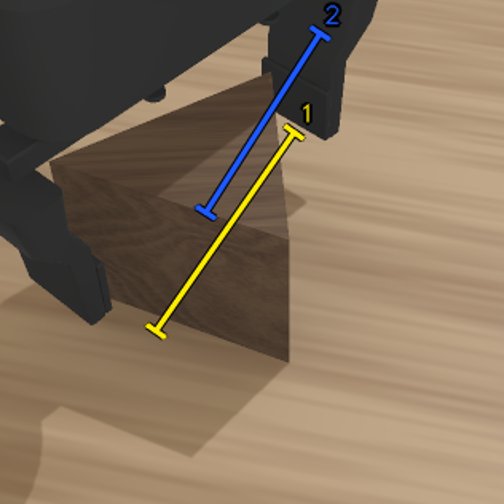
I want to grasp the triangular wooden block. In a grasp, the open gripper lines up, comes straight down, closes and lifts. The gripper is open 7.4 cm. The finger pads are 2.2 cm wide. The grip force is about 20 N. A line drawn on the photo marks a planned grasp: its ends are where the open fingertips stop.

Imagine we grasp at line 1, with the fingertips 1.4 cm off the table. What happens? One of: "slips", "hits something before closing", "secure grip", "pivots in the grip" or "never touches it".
secure grip
